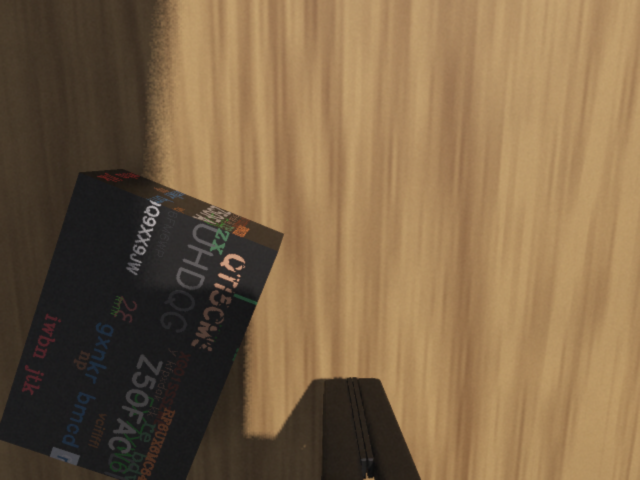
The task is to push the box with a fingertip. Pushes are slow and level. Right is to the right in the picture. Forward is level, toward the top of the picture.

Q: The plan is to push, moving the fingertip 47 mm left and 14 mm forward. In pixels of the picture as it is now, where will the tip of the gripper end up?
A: (174, 336)

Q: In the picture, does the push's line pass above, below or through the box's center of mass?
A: Through it

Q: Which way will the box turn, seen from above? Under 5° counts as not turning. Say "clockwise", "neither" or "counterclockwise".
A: neither
